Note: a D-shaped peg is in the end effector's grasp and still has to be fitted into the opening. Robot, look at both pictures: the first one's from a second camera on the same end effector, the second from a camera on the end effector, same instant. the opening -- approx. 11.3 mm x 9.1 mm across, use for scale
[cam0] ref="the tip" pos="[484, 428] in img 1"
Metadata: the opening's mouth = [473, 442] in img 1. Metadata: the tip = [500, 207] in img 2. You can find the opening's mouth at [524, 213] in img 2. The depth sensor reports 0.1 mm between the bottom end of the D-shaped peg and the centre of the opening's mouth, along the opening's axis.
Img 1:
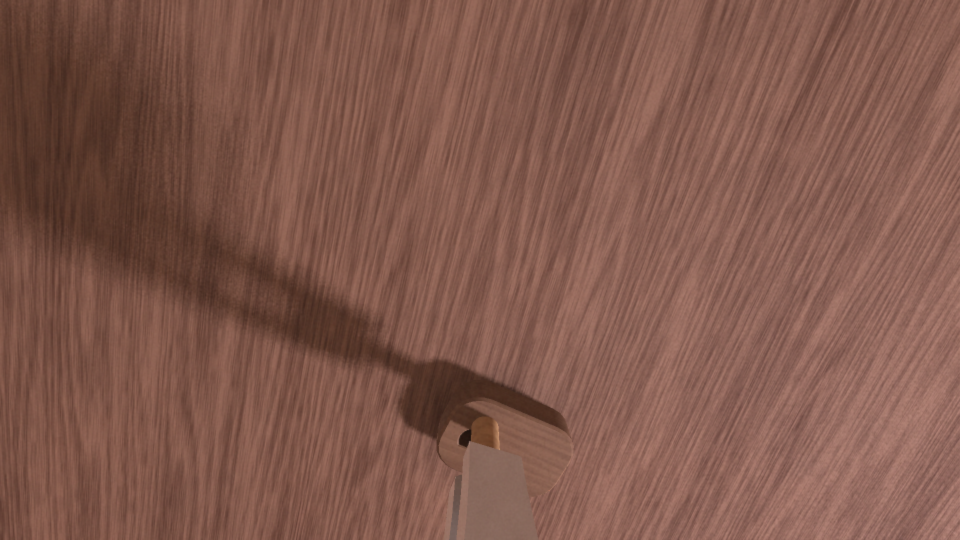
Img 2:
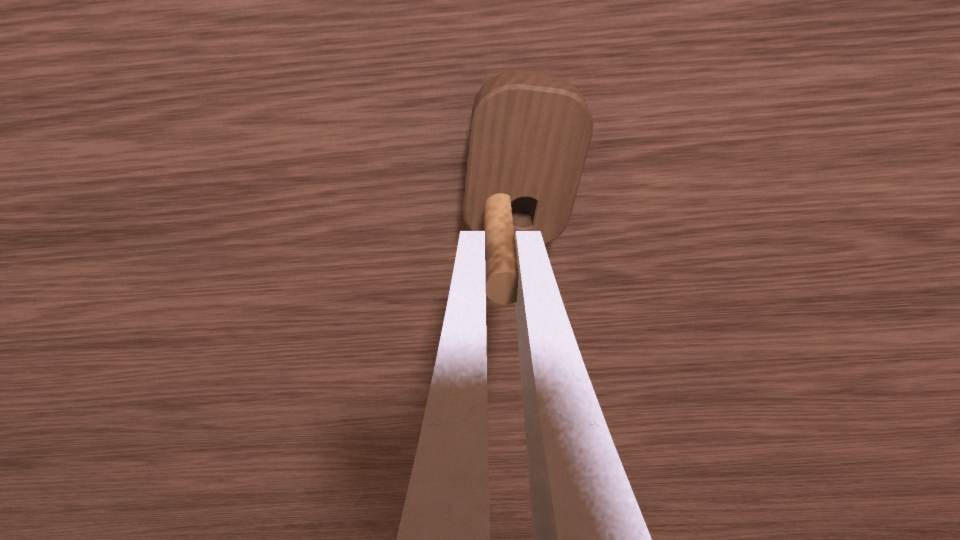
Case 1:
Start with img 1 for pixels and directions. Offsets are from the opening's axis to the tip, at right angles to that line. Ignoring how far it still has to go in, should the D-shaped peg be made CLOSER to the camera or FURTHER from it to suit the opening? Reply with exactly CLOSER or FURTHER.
FURTHER
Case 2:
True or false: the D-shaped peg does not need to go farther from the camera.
False
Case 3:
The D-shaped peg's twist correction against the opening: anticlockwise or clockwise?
The twist correction is clockwise.
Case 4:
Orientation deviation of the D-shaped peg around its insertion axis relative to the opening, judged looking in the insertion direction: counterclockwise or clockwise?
counterclockwise
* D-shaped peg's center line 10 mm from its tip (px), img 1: [485, 444]
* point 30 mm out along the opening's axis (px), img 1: [471, 502]
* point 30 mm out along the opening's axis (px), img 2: [532, 270]
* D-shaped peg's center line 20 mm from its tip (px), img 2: [502, 242]
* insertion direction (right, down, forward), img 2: [0.00, -0.61, 0.80]
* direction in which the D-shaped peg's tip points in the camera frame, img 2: [0.00, -0.61, 0.80]
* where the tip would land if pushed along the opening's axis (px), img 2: [500, 207]
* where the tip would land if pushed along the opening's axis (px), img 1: [484, 427]
